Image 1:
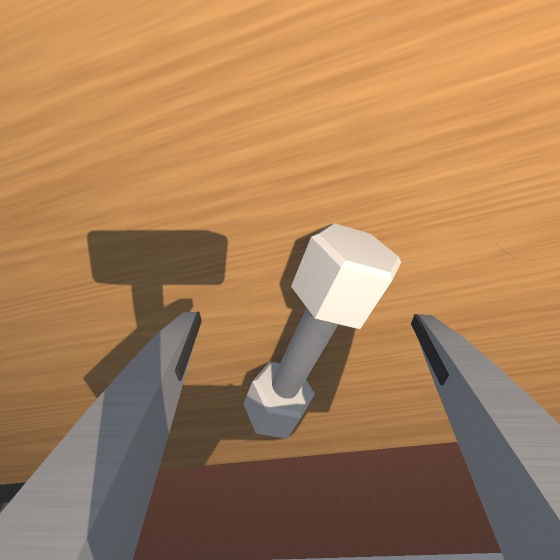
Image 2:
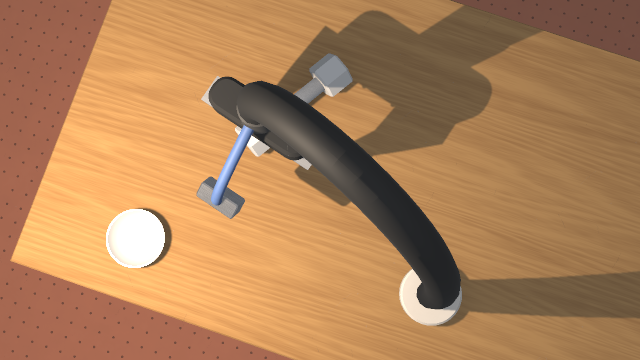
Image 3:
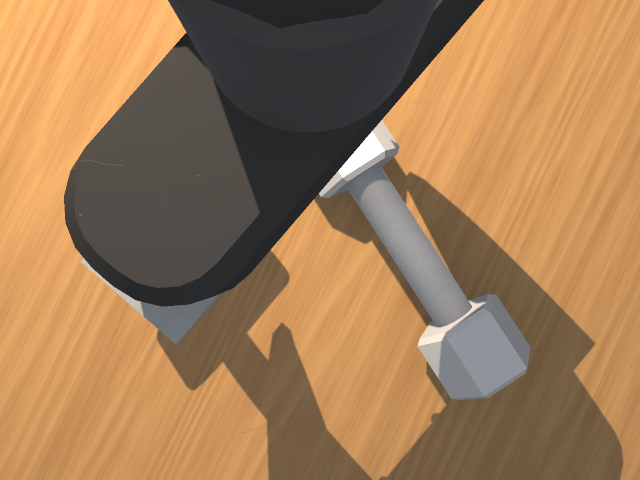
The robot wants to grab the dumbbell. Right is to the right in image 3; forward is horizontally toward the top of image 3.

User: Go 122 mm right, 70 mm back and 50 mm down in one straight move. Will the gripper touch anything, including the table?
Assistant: Yes.
